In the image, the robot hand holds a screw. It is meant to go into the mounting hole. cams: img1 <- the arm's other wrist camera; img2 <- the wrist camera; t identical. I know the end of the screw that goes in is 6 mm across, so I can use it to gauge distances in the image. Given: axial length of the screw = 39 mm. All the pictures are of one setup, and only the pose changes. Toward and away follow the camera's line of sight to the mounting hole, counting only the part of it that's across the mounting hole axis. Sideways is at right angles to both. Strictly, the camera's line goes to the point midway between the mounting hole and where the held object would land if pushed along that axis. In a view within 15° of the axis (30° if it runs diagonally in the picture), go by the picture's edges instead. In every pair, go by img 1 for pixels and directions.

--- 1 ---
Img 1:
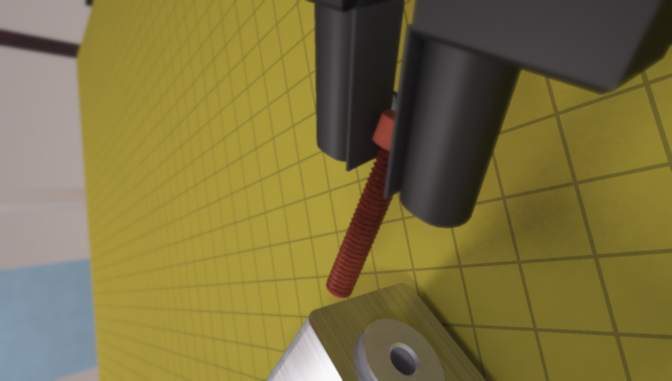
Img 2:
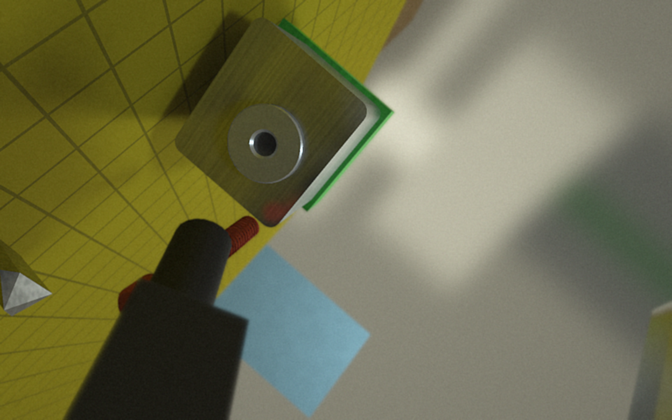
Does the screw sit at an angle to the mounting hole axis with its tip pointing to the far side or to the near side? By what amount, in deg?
4° to the near side
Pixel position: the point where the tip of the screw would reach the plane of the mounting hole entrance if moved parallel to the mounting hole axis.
(326, 306)

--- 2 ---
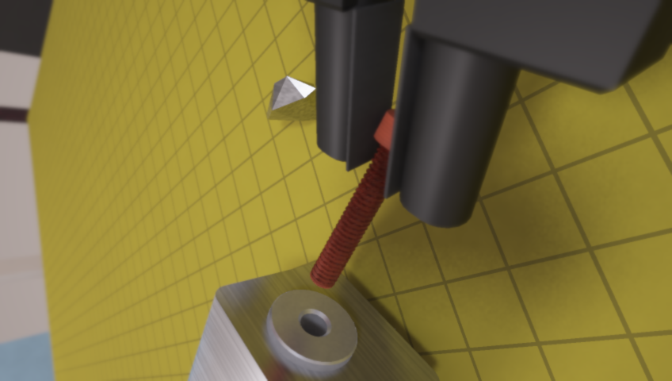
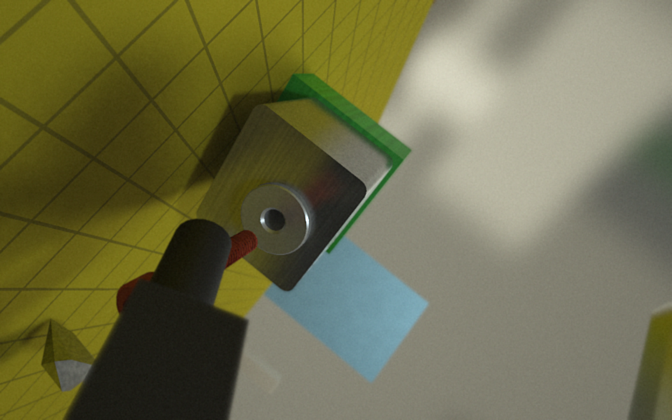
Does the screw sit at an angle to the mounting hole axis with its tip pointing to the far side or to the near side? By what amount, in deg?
0°
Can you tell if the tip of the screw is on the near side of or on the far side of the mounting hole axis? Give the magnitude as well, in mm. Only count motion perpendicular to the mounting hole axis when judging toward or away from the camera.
3 mm to the far side
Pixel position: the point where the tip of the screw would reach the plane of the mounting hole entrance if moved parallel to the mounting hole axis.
(308, 308)

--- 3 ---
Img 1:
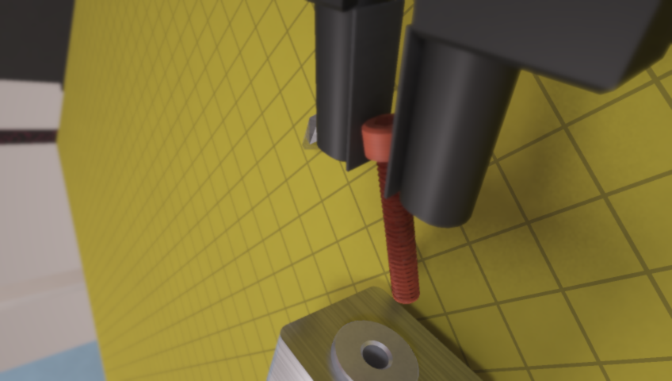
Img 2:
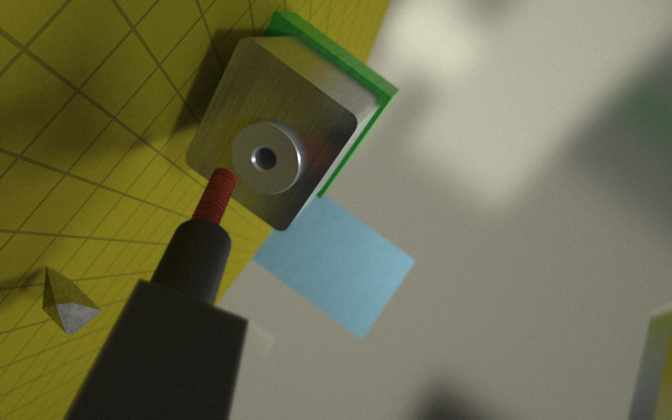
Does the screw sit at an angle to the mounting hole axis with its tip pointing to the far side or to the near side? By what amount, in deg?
12° to the far side
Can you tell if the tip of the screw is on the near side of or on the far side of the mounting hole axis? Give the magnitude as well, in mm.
3 mm to the far side
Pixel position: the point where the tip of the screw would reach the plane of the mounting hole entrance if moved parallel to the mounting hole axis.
(380, 347)

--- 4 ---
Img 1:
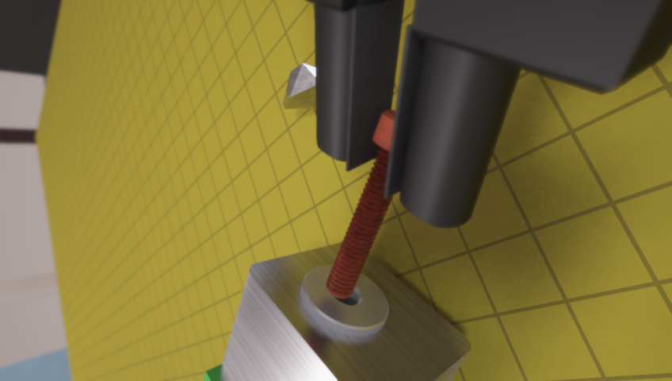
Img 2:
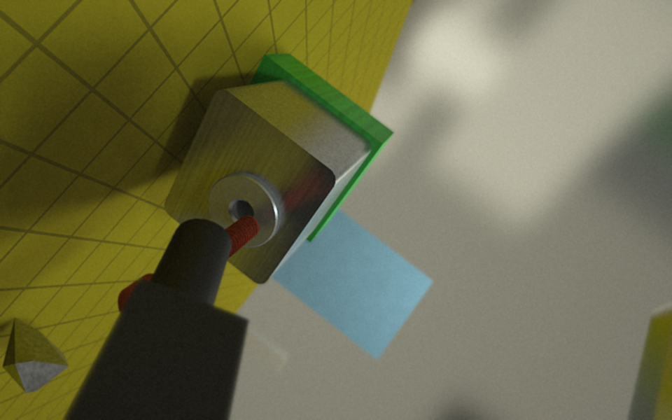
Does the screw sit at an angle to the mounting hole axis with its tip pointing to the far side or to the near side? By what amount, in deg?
0°
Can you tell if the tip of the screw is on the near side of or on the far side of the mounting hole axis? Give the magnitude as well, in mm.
4 mm to the near side
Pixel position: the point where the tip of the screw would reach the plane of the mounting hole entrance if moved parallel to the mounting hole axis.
(334, 299)

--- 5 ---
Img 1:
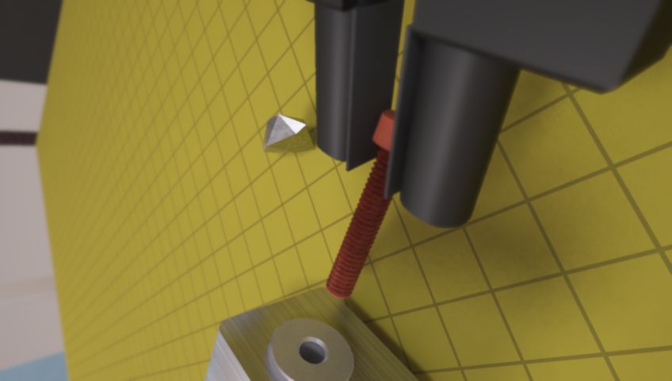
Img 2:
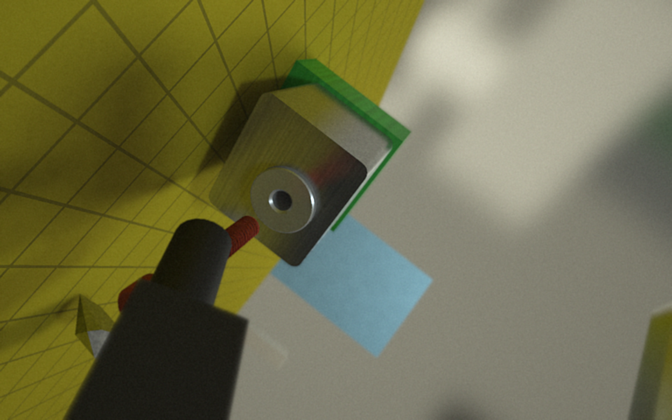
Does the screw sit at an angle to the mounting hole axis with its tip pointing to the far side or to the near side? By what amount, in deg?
0°
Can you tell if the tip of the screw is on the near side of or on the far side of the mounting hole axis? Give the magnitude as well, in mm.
0 mm
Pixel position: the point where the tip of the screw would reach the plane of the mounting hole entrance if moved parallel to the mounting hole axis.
(313, 350)
